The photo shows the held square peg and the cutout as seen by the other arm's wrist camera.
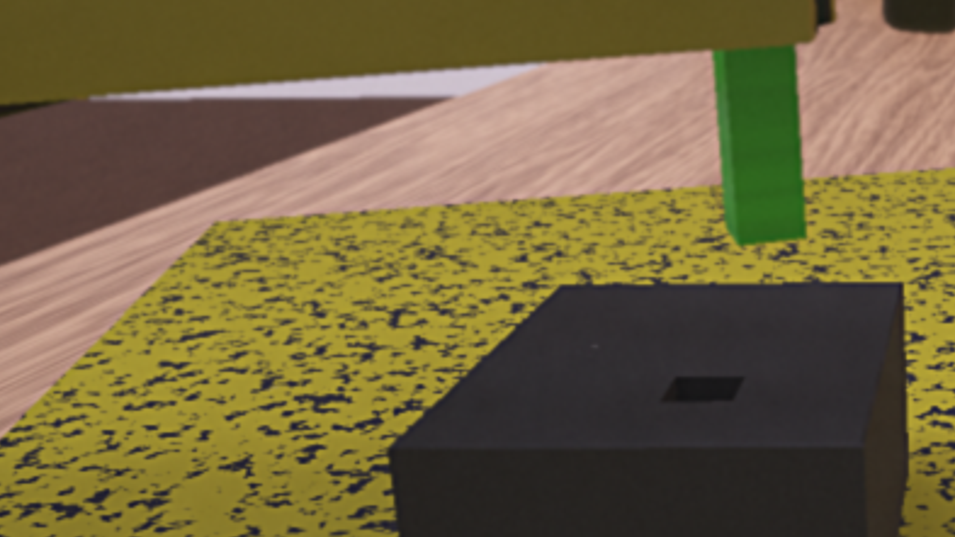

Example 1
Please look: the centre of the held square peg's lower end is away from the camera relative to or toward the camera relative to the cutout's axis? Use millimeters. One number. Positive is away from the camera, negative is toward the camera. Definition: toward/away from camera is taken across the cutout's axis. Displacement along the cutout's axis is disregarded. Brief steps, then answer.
Lower end at (765, 234), cutout at (703, 388)
Gap along the axis ≈ 20.3 mm
Pushed straight in, it lands at (775, 413)
Its miss has a component of 29.7 px toward the camera
Scale that way ≈ 3.09 px/mm
Offset = 29.7 / 3.09 = 9.6 mm
Answer: -9.6

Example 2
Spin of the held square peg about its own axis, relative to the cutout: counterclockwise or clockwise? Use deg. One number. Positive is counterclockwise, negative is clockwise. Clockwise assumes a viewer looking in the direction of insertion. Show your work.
Across its lower end, its midline runs from (731, 237) to (799, 230)
Matched to the cutout, that would run from (731, 234) to (799, 233)
So it's rolled about 21° counterclockwise
Answer: 21

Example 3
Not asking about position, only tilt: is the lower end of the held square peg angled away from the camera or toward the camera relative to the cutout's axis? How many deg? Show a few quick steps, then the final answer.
If it were straight, the held square peg would be seen about 76° from end-on
It's seen about 74° from end-on
Its top leans 76 - 74 = 2° toward the camera, so its lower end points away from the camera
Answer: 2° away

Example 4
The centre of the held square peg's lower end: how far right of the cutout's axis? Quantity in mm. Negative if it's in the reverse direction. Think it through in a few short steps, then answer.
Lower end at (765, 234), cutout at (703, 388)
Gap along the axis ≈ 20.3 mm
Pushed straight in, it lands at (775, 413)
Its miss has a component of 70.5 px right
Scale that way ≈ 8.97 px/mm
Offset = 70.5 / 8.97 = 7.9 mm
Answer: 7.9

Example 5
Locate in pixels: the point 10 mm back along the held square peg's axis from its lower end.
(759, 141)

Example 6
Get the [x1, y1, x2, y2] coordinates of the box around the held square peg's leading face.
[725, 221, 807, 247]

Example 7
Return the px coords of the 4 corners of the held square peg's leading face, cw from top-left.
(725, 228), (791, 221), (807, 239), (737, 247)

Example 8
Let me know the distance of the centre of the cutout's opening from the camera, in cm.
17.0 cm

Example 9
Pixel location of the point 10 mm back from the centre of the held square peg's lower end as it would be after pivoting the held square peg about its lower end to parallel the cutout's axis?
(760, 141)

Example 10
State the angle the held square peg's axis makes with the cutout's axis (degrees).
2
